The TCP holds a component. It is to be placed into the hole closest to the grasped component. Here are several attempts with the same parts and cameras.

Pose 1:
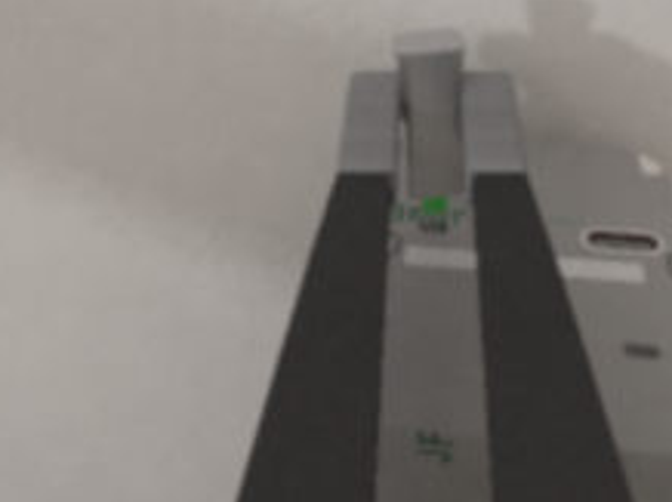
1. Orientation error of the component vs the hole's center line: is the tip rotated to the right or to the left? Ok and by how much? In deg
4° right

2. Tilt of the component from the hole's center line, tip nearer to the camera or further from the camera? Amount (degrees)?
0°
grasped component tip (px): (435, 210)
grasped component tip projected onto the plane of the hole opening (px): (435, 227)
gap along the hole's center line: 4.0 mm

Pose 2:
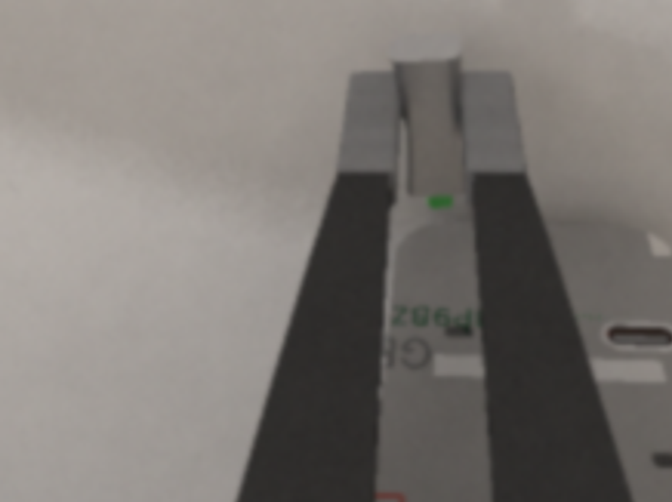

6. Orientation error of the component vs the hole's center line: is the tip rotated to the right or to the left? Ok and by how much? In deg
4° right

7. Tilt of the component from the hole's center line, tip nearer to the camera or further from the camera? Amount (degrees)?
2° further
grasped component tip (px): (440, 205)
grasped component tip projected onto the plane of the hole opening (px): (440, 307)
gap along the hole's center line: 26.2 mm
